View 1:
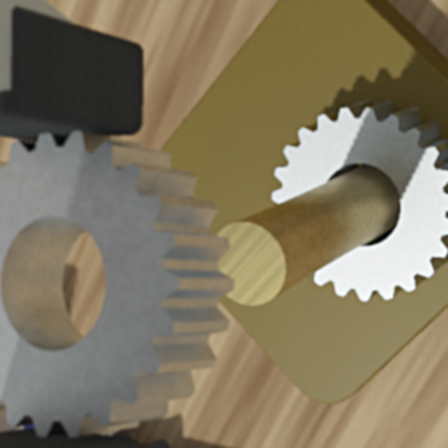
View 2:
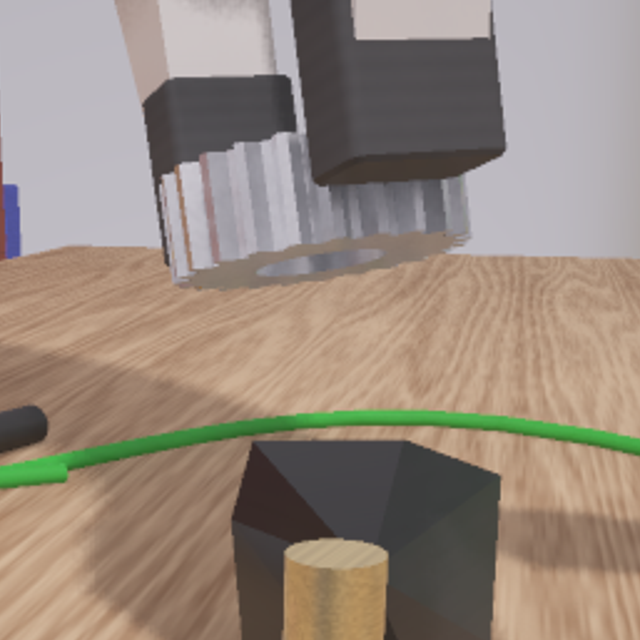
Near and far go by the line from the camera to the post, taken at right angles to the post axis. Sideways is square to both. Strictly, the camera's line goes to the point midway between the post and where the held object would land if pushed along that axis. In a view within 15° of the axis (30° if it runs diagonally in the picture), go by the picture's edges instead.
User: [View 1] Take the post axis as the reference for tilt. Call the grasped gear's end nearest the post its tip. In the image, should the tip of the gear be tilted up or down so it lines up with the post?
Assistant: up
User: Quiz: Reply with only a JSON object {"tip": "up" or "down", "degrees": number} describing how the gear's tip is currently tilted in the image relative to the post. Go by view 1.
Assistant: {"tip": "down", "degrees": 15}
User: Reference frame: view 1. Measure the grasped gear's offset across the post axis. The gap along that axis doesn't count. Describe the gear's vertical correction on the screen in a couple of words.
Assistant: Move it down
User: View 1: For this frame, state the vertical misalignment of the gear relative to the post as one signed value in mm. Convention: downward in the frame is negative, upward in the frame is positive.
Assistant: +5.0 mm
